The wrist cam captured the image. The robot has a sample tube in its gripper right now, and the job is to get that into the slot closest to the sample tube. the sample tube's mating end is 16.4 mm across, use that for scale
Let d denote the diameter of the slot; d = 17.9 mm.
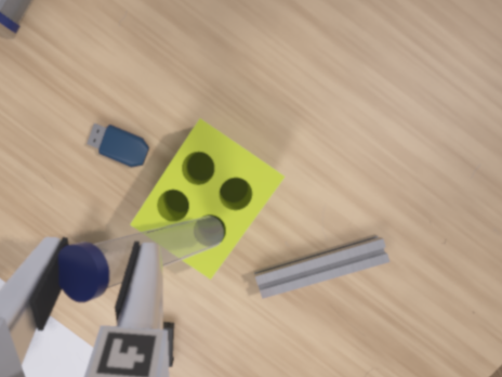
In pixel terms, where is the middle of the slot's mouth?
(209, 230)

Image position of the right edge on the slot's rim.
(226, 230)

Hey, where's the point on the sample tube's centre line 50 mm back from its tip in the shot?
(152, 249)

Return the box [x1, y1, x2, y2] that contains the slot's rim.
[193, 214, 226, 246]

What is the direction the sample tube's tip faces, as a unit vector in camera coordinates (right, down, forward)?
[0.54, -0.15, 0.83]

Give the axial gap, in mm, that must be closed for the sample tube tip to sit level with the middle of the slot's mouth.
Unclear when looking along the axis: roughly 10 to 35 mm. A side view would settle it.

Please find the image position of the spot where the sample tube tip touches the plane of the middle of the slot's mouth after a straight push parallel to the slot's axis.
(210, 225)

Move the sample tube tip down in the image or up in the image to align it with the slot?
Down

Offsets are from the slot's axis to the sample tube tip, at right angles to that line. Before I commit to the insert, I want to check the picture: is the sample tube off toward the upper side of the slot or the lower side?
It's off toward the upper side in the picture.

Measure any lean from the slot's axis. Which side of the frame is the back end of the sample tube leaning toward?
Left
